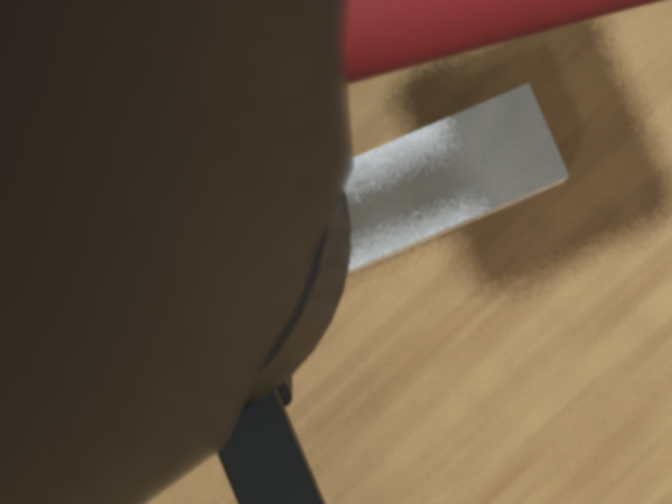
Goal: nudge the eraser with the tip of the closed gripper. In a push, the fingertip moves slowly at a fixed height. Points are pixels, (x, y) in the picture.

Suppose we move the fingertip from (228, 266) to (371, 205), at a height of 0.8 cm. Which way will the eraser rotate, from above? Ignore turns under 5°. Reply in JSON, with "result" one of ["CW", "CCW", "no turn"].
{"result": "no turn"}
